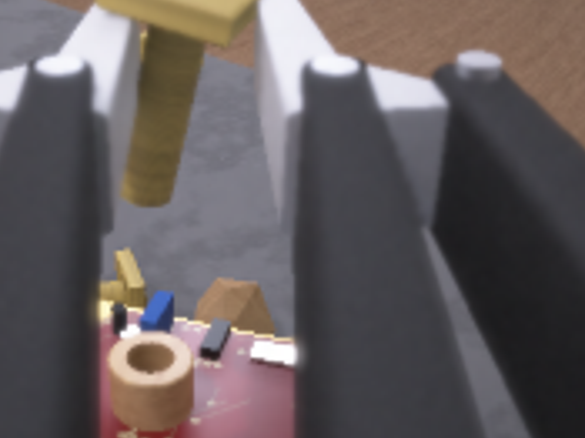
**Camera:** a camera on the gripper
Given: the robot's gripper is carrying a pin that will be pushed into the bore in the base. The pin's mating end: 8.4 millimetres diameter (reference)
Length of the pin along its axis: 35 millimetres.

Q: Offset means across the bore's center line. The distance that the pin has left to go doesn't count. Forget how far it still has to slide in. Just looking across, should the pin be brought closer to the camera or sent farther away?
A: farther away
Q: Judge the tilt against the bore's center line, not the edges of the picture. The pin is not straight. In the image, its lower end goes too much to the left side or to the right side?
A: left
